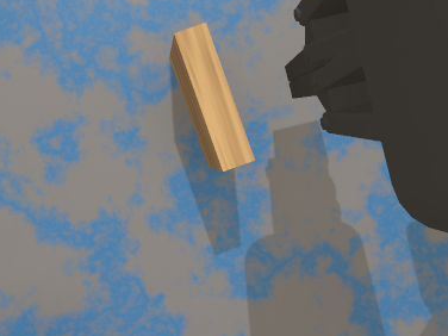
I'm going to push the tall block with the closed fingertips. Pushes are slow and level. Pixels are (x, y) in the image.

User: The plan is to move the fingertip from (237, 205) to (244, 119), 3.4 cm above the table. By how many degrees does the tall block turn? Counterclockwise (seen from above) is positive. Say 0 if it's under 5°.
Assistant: 15
